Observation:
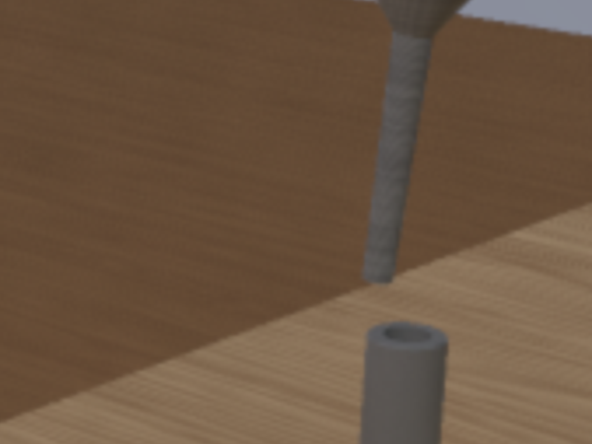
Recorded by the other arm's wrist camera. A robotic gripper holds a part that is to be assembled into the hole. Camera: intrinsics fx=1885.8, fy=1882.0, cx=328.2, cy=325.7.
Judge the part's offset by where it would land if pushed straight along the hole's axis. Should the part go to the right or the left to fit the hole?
It should go to the right.
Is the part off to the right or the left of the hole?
It's off to the left.
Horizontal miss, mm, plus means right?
-5.1 mm
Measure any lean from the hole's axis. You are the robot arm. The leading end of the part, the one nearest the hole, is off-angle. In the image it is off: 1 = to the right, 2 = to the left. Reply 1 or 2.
2
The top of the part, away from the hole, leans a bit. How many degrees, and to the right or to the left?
4° to the right
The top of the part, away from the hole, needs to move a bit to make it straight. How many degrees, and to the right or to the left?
4° to the left
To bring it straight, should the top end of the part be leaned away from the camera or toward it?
Lean it 3 degrees away from the camera.
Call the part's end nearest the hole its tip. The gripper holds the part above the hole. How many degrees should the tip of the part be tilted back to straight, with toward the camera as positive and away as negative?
+3°
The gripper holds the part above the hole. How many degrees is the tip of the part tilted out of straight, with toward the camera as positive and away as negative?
-3°
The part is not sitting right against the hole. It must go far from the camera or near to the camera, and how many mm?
Near to the camera, by 10.9 mm.
